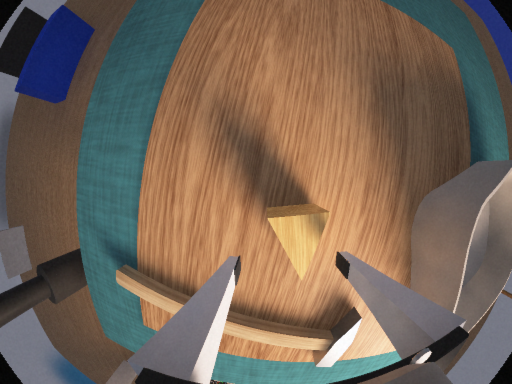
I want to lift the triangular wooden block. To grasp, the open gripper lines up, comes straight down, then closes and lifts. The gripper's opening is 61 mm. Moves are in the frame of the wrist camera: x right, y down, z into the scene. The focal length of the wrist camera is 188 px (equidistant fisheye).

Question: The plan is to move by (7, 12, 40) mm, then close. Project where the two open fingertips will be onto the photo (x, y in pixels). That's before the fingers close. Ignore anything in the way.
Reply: (253, 259) and (323, 255)

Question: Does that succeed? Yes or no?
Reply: Yes
